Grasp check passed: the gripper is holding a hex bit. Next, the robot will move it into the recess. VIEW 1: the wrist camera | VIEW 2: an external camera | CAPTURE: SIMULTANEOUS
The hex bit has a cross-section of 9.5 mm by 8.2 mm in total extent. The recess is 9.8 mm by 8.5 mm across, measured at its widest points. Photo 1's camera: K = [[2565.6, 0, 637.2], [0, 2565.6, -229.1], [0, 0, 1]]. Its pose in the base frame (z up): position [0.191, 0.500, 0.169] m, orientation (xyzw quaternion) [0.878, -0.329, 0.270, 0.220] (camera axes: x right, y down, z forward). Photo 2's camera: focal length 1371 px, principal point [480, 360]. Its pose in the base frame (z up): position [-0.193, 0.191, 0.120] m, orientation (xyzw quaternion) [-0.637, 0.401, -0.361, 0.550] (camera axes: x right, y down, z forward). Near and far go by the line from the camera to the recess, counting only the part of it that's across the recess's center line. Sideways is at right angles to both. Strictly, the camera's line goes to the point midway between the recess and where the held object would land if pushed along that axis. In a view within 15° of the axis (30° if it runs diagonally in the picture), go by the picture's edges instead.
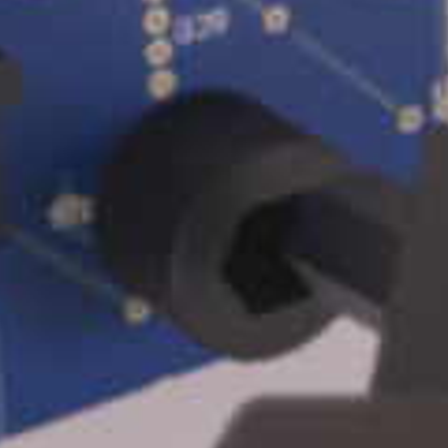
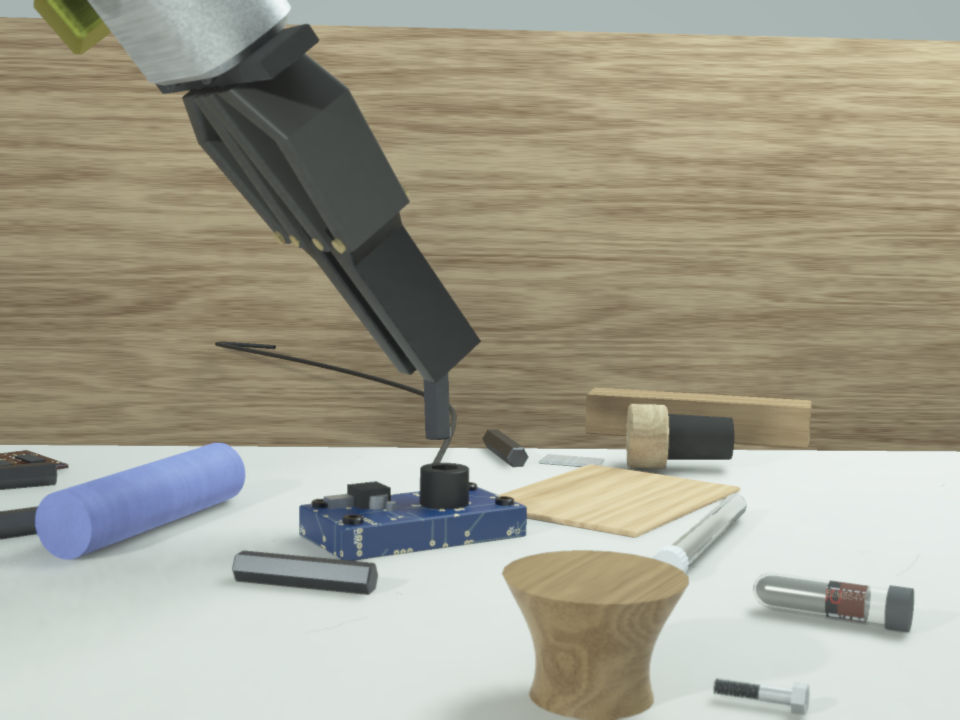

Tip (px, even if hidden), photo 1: [344, 232]
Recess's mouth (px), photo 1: [279, 253]
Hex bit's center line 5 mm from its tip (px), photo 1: [383, 253]
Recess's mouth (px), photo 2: [444, 467]
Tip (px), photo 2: [438, 438]
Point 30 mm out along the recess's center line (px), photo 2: [446, 378]
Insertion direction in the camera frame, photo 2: [-0.02, 0.99, 0.13]
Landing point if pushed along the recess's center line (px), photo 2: [437, 464]
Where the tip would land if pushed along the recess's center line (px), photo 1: [276, 188]

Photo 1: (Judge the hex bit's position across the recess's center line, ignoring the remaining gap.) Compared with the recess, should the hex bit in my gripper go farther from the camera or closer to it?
It should go farther from the camera.

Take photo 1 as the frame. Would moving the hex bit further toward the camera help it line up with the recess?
No

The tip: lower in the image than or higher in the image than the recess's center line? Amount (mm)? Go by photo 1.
4 mm higher

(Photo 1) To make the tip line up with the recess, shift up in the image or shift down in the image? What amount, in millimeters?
4 mm down

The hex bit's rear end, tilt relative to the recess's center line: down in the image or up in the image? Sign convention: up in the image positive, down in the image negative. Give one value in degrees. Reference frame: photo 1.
2
